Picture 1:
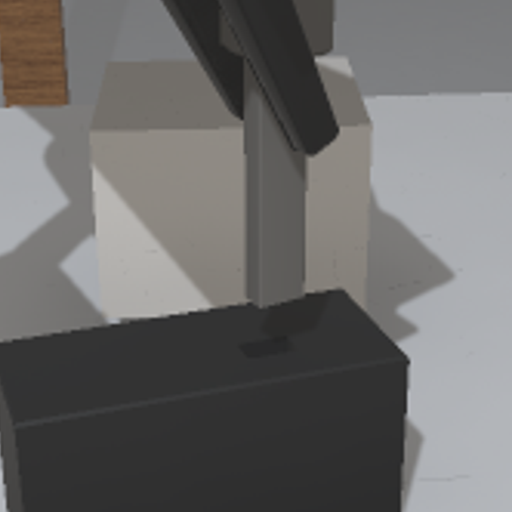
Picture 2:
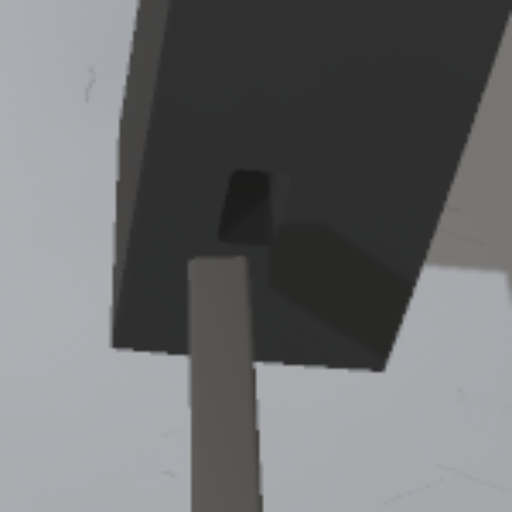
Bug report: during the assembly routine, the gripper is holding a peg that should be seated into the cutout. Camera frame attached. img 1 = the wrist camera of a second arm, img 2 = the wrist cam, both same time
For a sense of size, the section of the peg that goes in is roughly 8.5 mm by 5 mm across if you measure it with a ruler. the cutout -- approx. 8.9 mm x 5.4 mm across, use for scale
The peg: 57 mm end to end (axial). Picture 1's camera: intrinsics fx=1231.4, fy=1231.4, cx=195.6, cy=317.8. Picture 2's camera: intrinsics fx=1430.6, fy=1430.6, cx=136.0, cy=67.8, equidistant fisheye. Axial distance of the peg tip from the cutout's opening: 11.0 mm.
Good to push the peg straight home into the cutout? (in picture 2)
No. Roll the peg 11 degrees clockwise, as seen from its back end. Shift the peg 3 mm to the right and 1 mm further from the camera. Then push it straight in.
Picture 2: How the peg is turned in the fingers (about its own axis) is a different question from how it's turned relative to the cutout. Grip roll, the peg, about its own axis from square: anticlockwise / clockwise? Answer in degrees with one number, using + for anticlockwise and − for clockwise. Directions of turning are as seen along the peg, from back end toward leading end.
0
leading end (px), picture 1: [274, 296]
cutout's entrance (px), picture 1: [267, 347]
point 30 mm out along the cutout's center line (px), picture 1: [268, 178]
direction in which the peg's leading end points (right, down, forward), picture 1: [0.03, 0.89, 0.46]
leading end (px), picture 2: [219, 293]
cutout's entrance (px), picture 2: [253, 208]
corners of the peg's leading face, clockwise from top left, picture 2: [188, 258], [248, 256], [250, 326], [192, 329]
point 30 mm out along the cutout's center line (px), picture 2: [270, 478]
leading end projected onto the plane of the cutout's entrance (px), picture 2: [216, 205]
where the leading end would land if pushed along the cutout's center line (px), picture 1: [274, 356]
